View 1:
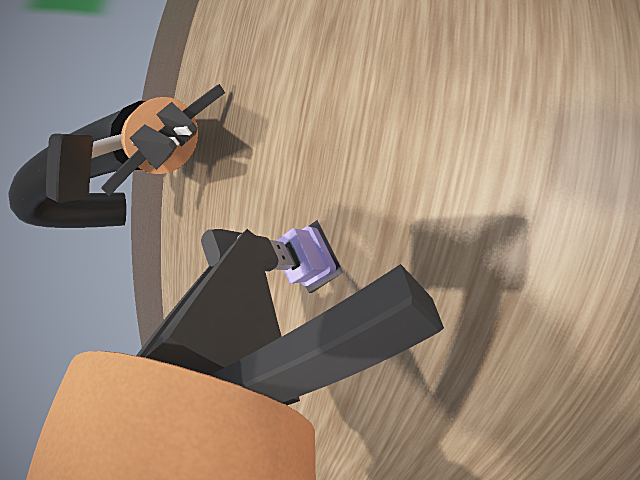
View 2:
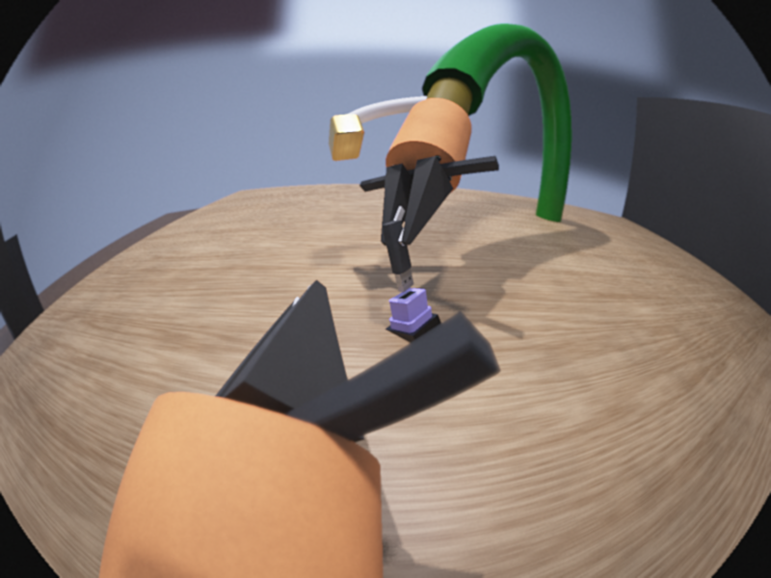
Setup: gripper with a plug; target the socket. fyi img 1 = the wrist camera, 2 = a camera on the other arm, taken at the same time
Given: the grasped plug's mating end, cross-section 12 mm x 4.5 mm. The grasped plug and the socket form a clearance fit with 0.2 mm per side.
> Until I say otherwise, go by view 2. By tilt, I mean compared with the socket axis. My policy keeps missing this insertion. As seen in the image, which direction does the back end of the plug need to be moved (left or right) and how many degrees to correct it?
Right, 3 degrees
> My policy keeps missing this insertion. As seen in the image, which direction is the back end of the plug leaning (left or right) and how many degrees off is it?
Left, 3 degrees
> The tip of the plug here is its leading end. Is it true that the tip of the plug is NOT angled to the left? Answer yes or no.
yes
